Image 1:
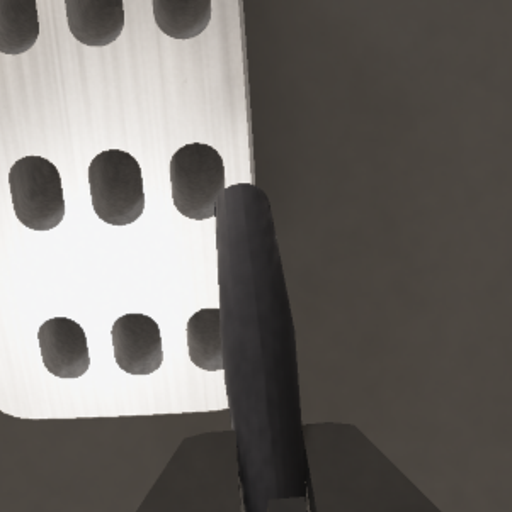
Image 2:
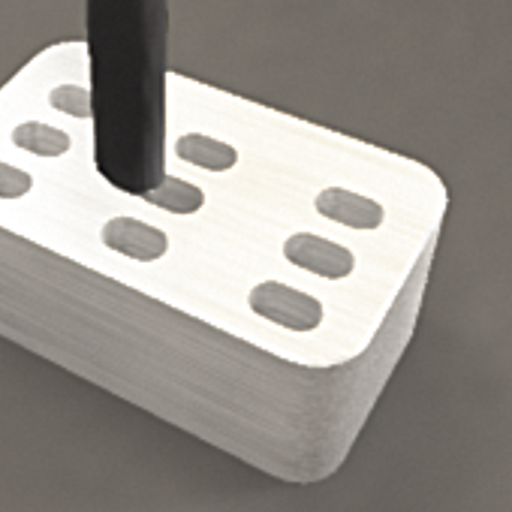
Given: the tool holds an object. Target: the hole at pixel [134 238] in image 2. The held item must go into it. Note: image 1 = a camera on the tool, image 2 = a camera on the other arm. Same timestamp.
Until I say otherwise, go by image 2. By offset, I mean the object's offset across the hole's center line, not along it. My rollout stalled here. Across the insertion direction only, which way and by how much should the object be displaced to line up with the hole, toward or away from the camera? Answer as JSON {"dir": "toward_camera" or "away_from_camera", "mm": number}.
{"dir": "away_from_camera", "mm": 8.5}
